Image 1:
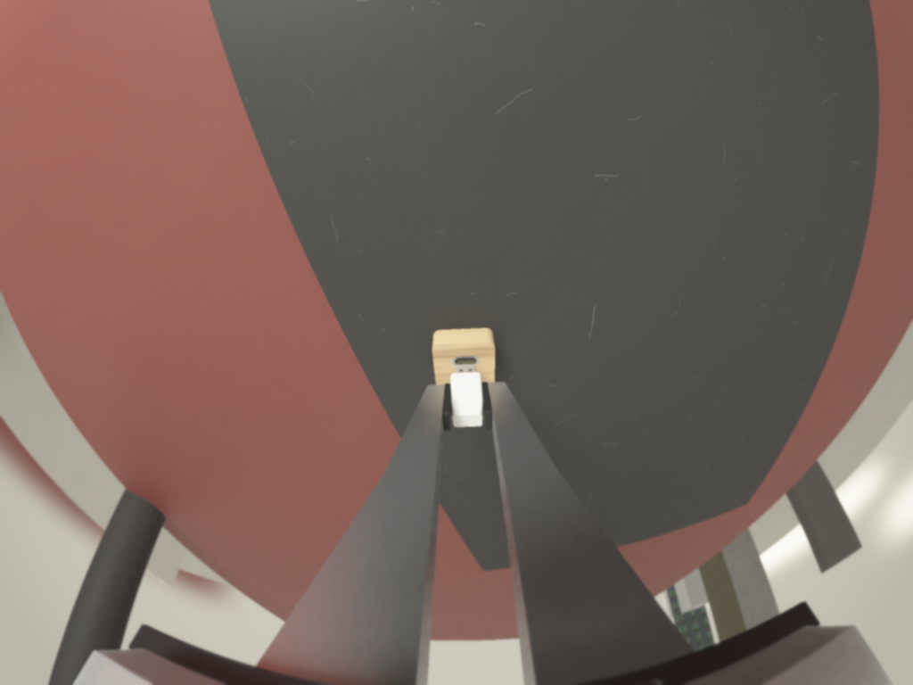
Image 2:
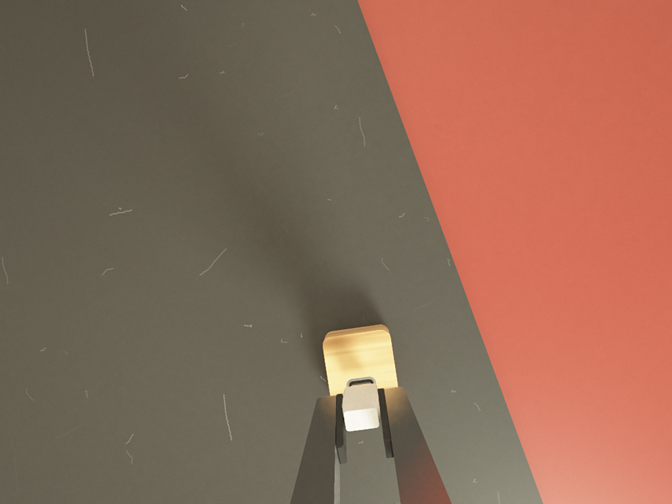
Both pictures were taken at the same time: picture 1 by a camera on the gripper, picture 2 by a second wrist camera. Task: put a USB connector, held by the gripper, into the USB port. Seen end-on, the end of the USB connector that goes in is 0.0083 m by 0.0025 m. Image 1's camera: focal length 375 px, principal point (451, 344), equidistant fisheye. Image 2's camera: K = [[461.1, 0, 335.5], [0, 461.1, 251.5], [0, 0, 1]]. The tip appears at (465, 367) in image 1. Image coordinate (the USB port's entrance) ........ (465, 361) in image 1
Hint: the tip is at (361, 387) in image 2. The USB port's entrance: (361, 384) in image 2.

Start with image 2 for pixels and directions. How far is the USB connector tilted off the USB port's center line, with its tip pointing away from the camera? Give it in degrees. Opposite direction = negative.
0.0
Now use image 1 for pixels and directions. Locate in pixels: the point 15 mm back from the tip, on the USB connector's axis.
(466, 393)
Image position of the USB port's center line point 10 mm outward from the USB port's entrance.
(466, 378)
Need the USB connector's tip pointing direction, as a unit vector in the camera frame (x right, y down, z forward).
[0.00, -0.60, 0.80]
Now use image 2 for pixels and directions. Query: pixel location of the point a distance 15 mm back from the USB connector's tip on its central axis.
(361, 403)
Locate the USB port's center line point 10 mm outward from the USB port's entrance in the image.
(361, 394)
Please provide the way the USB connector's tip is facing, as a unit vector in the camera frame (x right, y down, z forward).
[0.06, -0.04, 1.00]
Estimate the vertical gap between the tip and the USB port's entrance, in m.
0.0035
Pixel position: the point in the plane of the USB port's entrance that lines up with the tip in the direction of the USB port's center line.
(361, 384)
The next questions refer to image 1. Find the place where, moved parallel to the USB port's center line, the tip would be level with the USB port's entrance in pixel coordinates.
(465, 361)
